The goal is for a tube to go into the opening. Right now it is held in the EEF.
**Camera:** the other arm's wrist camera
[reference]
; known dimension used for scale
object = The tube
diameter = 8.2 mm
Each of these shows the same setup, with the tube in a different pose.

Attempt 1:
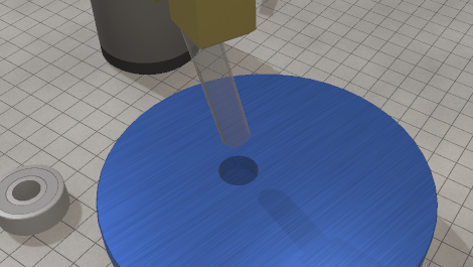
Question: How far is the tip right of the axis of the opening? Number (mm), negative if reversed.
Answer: -0.6

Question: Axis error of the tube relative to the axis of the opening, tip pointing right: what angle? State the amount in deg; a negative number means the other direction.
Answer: 11
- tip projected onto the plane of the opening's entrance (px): (236, 176)

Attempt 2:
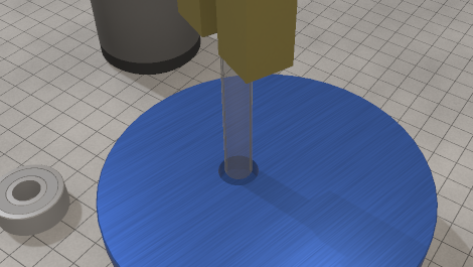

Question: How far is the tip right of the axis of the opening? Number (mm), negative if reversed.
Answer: 0.0

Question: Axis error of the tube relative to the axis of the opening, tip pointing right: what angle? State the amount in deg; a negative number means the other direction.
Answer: 0
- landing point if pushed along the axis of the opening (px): (238, 170)

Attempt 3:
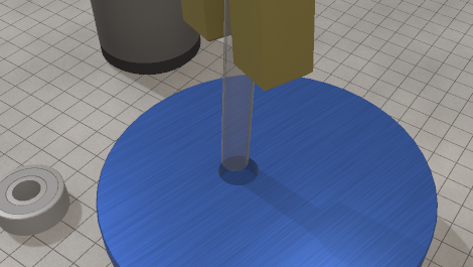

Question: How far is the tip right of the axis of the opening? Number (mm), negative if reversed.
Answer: -1.1

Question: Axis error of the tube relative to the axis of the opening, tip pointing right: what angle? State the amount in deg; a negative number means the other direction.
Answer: -3
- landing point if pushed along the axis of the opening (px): (234, 166)

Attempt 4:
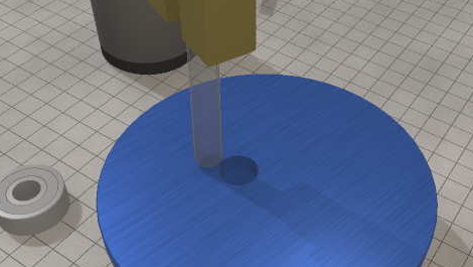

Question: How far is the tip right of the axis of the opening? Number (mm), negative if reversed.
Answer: -8.9

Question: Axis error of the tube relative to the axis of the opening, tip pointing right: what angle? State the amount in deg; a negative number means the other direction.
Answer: -1
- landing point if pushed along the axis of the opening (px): (208, 162)
